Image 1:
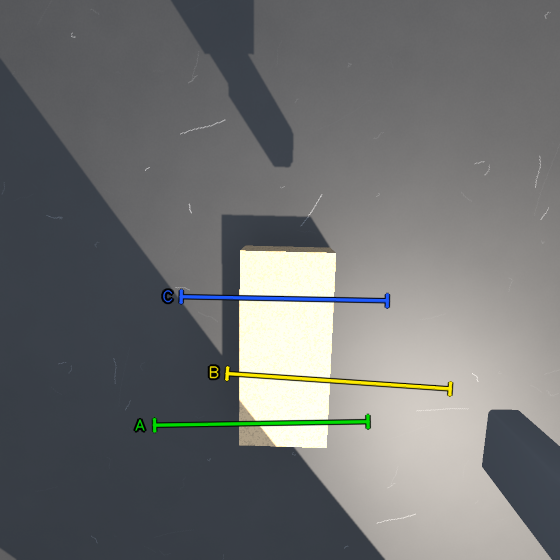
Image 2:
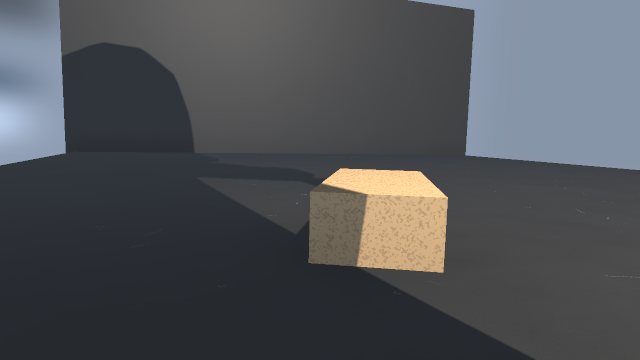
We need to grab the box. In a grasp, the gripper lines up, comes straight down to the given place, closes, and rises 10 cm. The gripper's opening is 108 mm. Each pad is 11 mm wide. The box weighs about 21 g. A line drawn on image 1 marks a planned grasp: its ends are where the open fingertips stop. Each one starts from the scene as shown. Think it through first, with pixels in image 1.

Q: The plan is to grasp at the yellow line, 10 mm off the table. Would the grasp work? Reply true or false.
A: Open fingertips: (227, 373) and (450, 388)
Way in: clear.
The fingers overlap it by 12 mm from their tips.
Width at the pads: 45 mm
Once gripped, the pads press on it about 15° from head-on.
Weight: about 21 g
Center of mass: (285, 345), 17 mm horizontally from the middle of where it's gripped
The pads can hold that.
Answer: true

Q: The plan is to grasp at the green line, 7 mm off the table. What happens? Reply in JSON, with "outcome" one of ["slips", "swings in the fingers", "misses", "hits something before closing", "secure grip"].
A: Open fingertips: (154, 425) and (368, 421)
Way in: clear.
The fingers overlap it by 16 mm from their tips.
Width at the pads: 41 mm
Once gripped, the pads press on it about 5° from head-on.
Weight: about 21 g
Center of mass: (285, 345), 43 mm horizontally from the middle of where it's gripped
The pads can hold that.
Answer: {"outcome": "secure grip"}
